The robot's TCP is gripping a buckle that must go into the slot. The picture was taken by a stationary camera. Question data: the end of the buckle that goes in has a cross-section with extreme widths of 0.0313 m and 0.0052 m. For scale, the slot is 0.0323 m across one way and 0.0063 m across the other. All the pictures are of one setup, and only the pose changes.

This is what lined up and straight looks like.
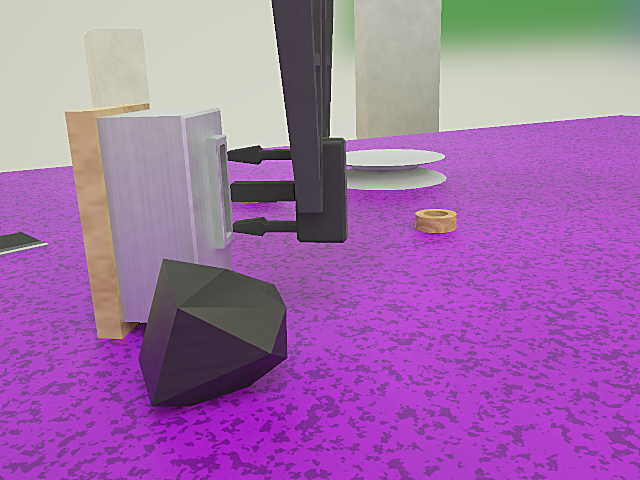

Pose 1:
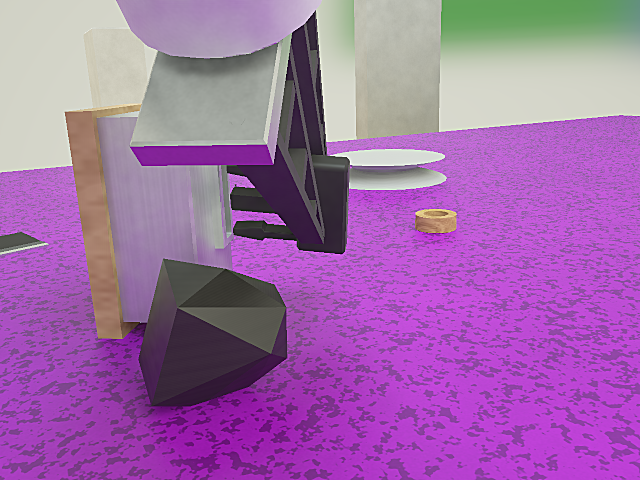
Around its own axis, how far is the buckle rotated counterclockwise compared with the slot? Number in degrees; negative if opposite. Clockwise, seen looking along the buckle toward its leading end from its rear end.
20
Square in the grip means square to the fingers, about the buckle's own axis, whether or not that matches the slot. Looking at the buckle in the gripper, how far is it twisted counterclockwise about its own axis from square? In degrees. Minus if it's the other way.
-25

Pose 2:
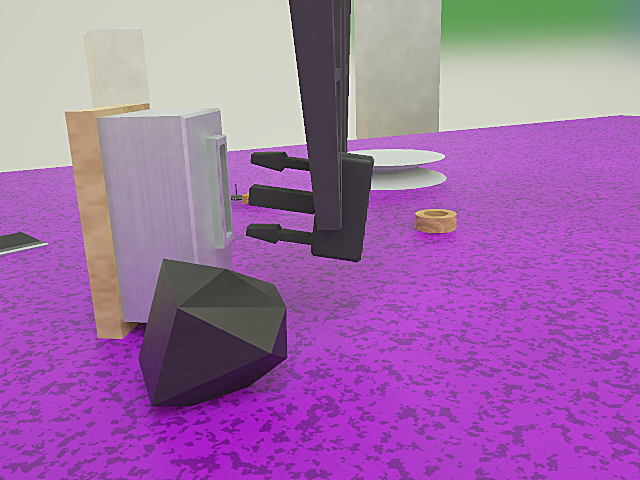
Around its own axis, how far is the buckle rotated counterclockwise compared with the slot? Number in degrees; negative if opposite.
2
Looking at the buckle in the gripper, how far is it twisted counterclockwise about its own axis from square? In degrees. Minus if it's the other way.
-1

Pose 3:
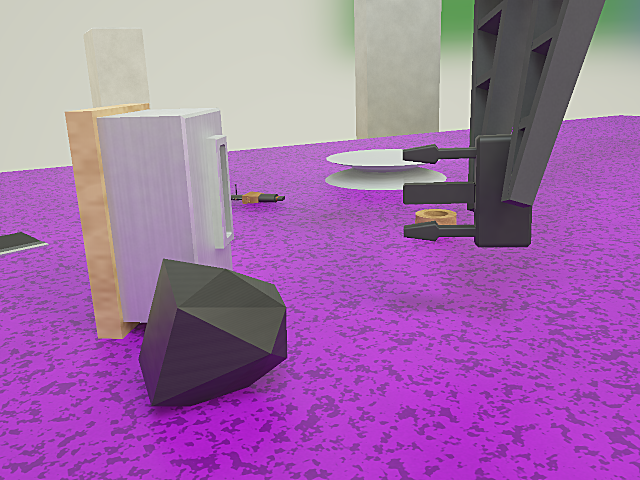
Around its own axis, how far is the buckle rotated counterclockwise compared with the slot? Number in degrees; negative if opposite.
-3
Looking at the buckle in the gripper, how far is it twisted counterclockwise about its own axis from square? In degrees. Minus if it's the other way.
17

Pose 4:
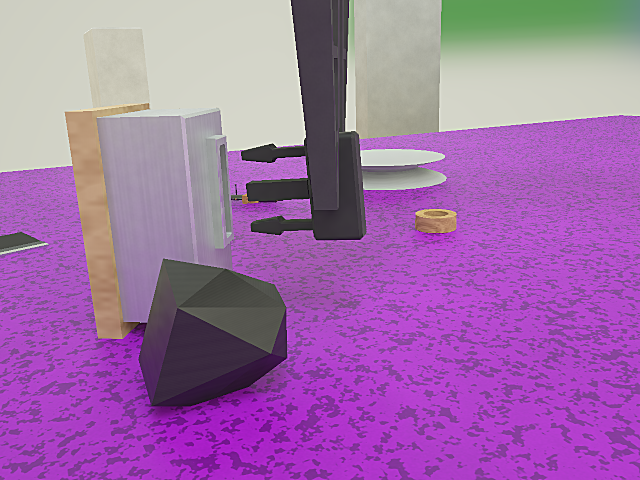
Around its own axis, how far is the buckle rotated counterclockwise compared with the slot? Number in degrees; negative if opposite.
0
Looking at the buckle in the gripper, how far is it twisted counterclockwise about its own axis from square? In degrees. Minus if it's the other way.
0

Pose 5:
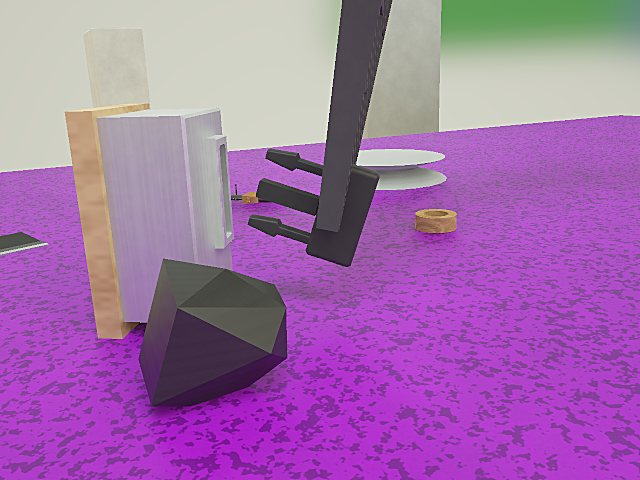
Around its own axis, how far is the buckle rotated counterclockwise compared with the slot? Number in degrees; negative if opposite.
0
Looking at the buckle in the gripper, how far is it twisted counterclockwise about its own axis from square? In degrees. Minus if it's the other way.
8

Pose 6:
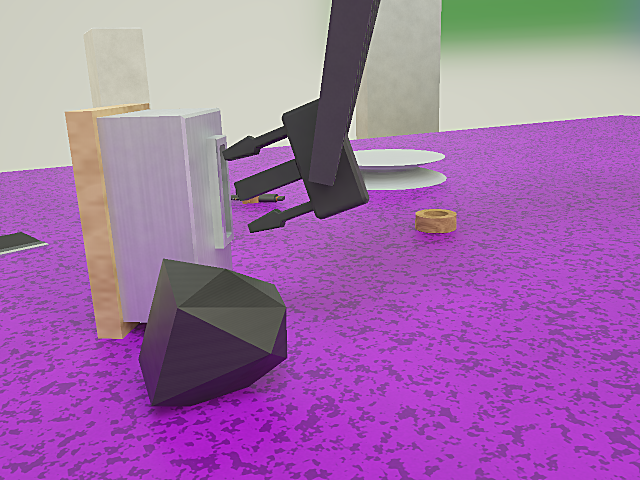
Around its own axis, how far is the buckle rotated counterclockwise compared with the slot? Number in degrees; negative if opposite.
-12
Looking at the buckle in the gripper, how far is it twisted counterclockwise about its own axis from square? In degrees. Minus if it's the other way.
-14
